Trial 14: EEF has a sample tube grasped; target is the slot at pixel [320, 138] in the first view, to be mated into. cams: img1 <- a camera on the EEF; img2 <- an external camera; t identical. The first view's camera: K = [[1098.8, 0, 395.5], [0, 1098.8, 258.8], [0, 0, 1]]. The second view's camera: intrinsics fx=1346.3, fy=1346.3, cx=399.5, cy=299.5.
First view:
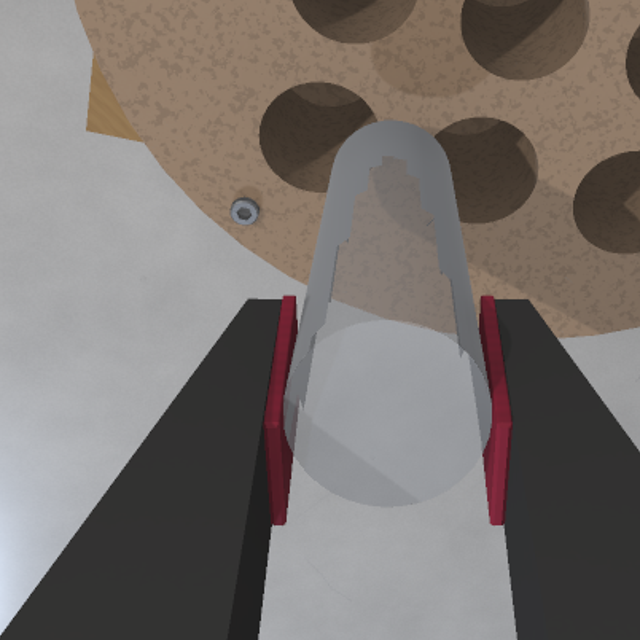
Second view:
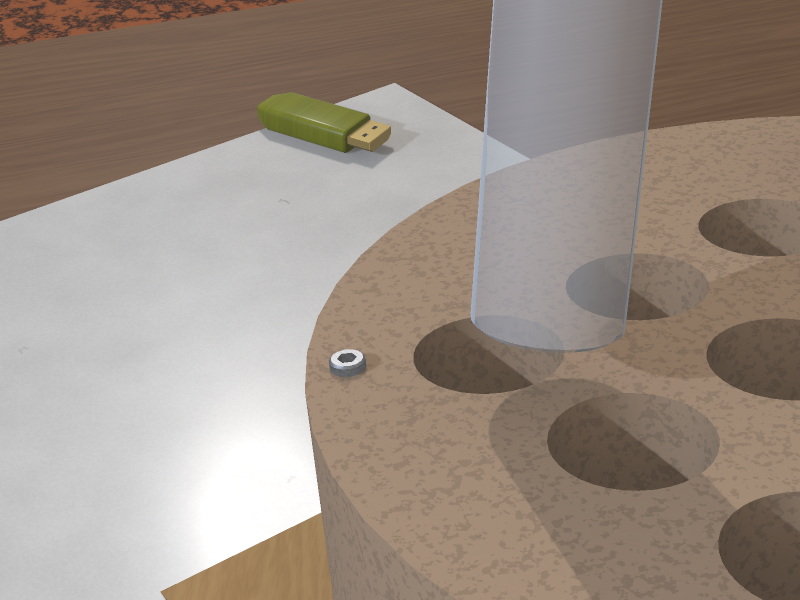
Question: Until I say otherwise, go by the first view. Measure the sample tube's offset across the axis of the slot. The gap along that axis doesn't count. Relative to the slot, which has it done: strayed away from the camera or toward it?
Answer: away

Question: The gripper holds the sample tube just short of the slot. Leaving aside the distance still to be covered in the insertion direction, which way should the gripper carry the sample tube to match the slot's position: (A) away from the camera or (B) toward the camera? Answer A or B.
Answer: B

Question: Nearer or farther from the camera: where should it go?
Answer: nearer

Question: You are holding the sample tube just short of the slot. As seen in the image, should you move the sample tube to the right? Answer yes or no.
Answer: No

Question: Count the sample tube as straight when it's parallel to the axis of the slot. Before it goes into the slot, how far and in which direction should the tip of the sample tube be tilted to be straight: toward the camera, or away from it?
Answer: 11.7° toward the camera

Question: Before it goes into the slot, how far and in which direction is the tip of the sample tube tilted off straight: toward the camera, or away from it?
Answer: 11.7° away from the camera
